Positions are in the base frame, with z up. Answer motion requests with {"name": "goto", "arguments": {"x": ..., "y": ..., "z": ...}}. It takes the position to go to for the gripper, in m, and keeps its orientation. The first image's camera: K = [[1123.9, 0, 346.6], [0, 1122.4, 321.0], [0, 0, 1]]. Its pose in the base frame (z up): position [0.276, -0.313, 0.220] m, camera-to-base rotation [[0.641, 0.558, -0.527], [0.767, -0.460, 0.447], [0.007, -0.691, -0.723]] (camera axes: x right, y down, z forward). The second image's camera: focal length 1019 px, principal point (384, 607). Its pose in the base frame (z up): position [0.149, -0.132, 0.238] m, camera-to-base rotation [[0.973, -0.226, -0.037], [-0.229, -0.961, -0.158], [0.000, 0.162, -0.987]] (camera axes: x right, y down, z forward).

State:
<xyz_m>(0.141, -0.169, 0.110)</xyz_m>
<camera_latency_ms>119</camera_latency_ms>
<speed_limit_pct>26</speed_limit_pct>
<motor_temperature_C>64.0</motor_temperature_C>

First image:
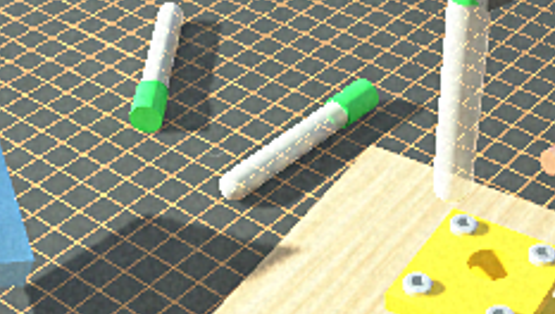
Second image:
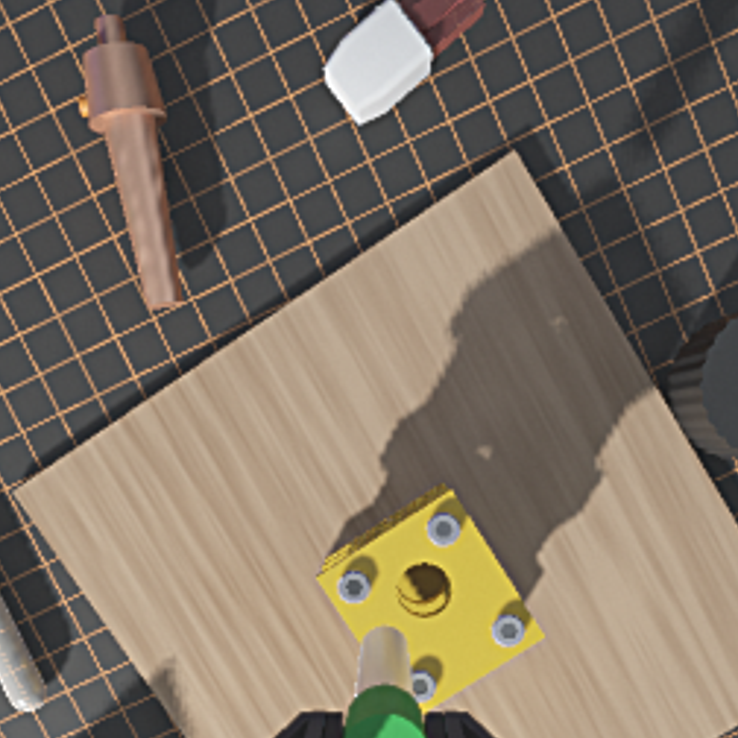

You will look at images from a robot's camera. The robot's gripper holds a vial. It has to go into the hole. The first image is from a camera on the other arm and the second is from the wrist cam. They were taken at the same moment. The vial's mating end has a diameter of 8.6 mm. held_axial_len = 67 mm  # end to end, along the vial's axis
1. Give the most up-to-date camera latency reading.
119 ms

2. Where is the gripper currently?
(0.141, -0.169, 0.110)

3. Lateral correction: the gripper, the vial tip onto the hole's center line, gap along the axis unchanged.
{"name": "goto", "arguments": {"x": 0.150, "y": -0.163, "z": 0.110}}
